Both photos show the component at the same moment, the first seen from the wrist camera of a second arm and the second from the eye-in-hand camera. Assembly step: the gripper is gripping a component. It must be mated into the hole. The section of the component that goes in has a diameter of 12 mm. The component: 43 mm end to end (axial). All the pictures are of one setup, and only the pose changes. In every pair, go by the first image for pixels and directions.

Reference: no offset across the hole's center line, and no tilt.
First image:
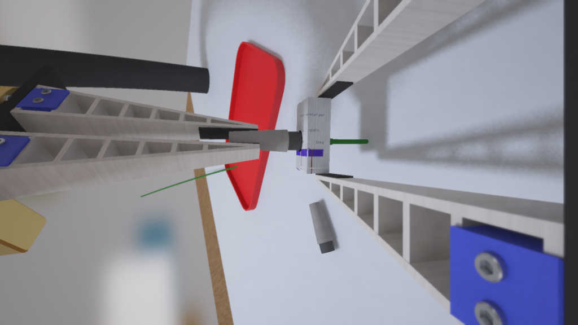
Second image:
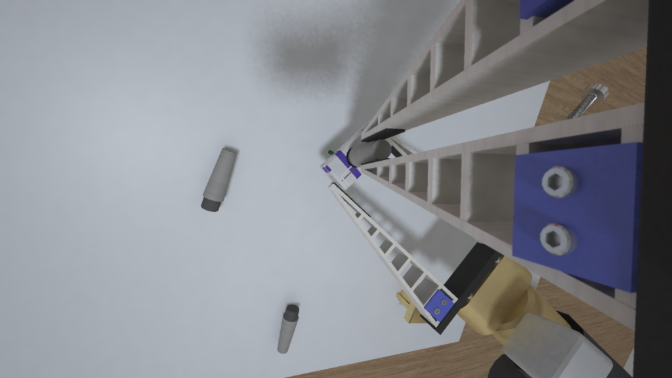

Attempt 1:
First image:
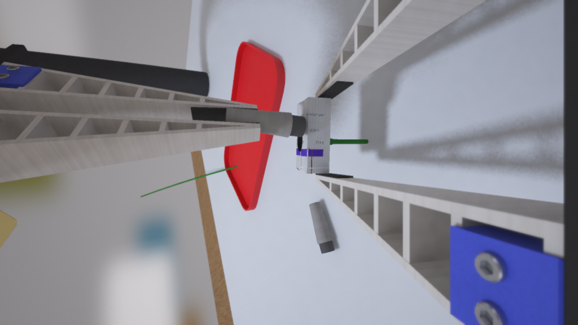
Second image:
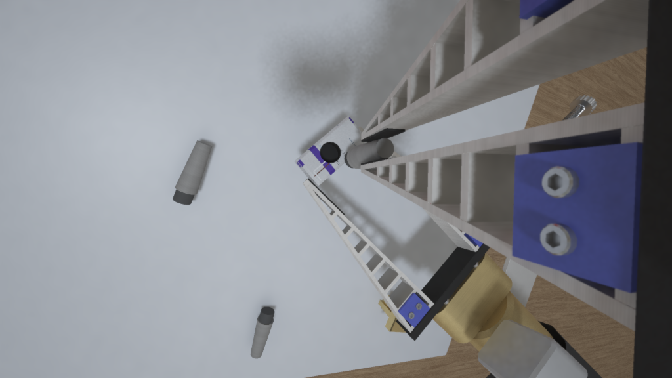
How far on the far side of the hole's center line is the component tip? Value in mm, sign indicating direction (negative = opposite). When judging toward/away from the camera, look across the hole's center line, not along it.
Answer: -12
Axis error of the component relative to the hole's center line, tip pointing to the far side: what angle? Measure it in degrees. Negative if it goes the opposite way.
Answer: +3
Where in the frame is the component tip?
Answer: [302, 126]
